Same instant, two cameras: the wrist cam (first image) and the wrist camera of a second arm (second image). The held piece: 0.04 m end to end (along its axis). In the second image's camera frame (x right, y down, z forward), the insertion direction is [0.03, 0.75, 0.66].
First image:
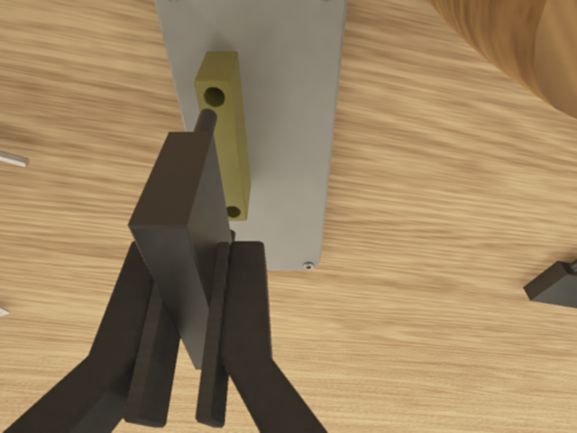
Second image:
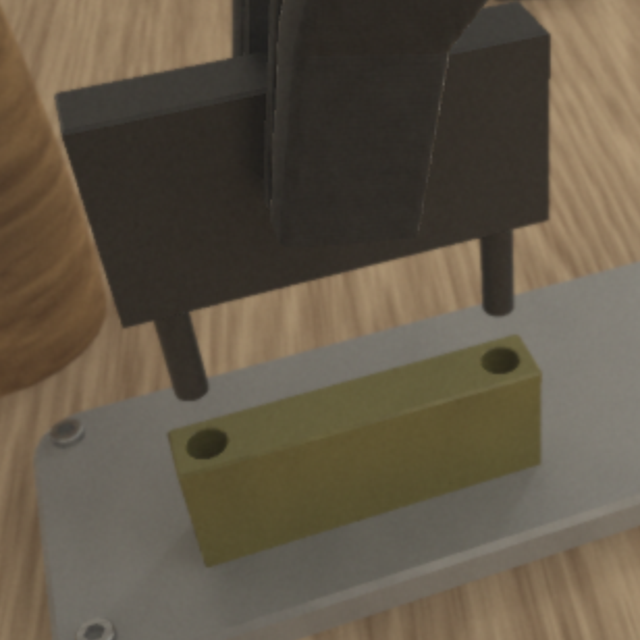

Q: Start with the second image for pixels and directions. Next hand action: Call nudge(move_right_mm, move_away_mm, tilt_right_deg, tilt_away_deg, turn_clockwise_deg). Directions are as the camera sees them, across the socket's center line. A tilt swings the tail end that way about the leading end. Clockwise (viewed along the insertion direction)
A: nudge(0.0, 0.0, 0, 0, 0)
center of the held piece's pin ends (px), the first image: (220, 182)
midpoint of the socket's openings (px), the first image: (224, 162)
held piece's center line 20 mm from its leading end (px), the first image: (208, 238)
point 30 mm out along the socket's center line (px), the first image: (207, 242)
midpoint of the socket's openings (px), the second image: (358, 400)
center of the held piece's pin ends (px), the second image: (350, 349)
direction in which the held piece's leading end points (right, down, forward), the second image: [0.03, 0.75, 0.66]
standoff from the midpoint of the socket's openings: 8.8 mm
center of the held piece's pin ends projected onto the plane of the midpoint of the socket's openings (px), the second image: (358, 400)
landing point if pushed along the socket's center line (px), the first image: (224, 162)
